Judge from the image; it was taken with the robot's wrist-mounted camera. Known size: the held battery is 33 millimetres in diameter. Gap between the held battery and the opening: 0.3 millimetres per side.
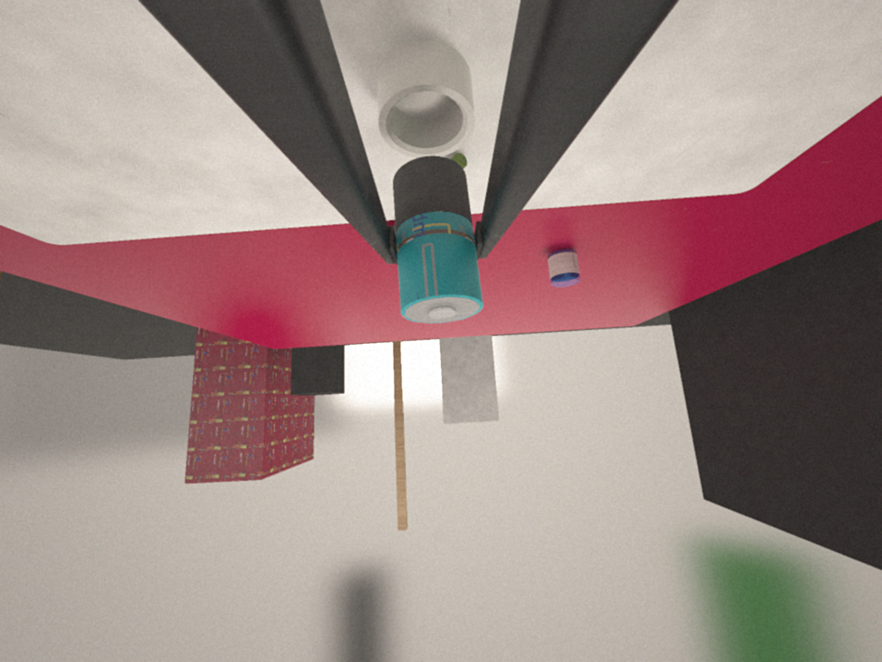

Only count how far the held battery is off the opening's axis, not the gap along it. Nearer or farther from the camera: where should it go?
nearer

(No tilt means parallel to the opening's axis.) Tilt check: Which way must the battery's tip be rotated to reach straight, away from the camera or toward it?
The tip must be rotated 5° toward the camera.

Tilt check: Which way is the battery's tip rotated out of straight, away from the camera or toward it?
The tip is rotated 5° away from the camera.

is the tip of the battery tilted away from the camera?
yes

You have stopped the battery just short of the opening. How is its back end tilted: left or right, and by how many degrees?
Right, 2°
